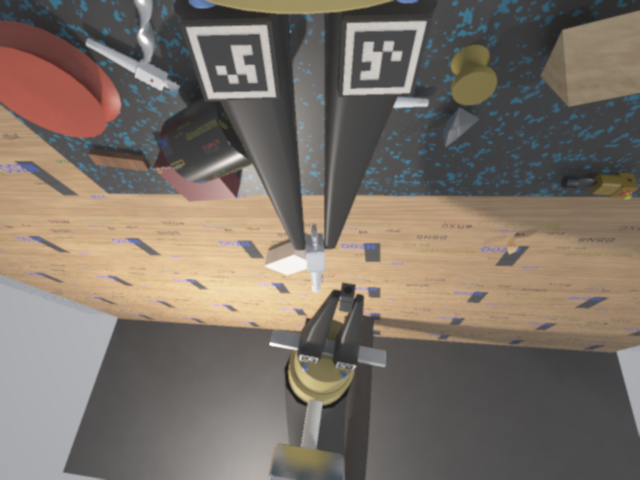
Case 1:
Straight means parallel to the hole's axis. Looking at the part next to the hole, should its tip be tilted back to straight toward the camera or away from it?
Its tip should be tilted back toward the camera.
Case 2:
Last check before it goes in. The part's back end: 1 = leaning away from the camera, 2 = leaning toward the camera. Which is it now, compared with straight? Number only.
2
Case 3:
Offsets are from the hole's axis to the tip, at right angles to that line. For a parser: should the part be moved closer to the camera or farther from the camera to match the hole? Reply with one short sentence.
It should be moved farther from the camera.
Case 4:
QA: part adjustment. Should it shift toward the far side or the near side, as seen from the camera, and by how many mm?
Far side, 2.8 mm
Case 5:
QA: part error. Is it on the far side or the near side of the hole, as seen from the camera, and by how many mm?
Near side, 2.8 mm
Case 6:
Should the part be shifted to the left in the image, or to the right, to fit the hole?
It should be shifted to the right.
